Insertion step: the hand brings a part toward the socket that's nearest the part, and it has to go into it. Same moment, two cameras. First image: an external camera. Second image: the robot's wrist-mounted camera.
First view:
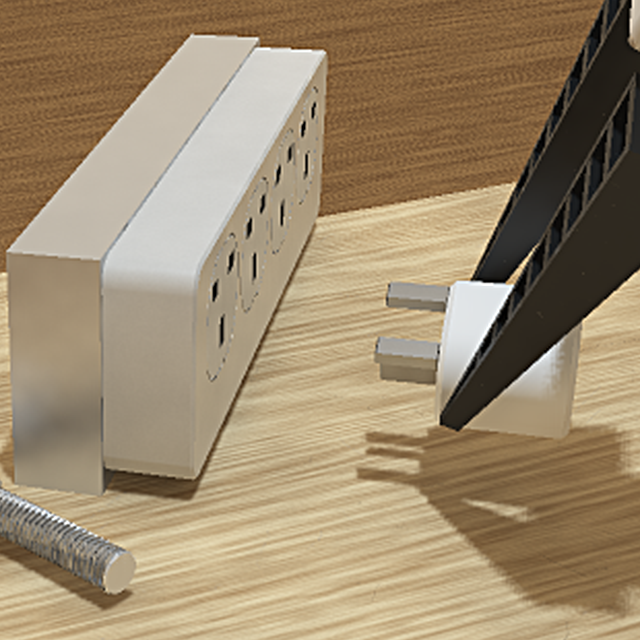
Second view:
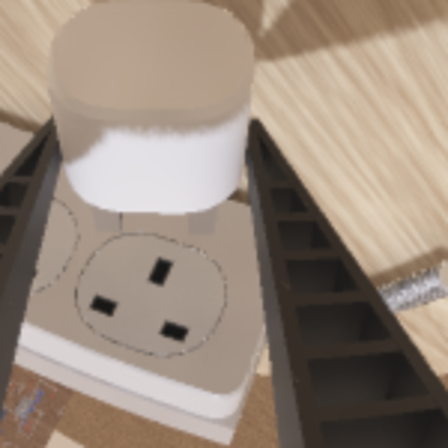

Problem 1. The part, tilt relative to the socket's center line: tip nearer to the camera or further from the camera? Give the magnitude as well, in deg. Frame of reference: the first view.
0.0 degrees
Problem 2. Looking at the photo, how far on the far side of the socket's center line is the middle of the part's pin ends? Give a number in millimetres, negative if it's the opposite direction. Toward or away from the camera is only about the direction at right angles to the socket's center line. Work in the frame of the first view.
3.3
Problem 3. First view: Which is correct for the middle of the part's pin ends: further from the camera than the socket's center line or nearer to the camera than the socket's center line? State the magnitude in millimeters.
Further, 3.3 mm
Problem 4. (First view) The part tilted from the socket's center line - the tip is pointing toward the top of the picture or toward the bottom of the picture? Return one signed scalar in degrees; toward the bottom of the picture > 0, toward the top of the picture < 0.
0.1
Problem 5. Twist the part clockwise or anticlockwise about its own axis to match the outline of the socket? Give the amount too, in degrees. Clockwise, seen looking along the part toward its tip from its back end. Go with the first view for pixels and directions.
Clockwise, 20.5 degrees
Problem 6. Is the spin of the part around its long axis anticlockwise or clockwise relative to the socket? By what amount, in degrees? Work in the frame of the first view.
Anticlockwise, 20.5 degrees
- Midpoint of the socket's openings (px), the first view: (222, 306)
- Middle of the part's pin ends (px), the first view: (381, 345)
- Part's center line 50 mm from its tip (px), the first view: (568, 364)
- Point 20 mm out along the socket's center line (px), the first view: (292, 313)
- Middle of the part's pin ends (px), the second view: (156, 194)
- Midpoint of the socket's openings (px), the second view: (151, 291)
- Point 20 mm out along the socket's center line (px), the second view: (148, 263)
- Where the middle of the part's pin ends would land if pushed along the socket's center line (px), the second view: (159, 271)
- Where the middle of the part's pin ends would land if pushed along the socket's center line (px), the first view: (222, 330)
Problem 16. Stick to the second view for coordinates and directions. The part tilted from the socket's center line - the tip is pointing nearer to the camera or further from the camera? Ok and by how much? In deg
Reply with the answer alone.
0.0 degrees
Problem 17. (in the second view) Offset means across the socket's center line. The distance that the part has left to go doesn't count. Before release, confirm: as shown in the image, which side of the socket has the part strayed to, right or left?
Right
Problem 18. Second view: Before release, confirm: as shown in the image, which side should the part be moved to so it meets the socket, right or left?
Left
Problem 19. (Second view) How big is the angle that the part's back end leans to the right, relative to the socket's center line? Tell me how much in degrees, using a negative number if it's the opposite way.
-0.1
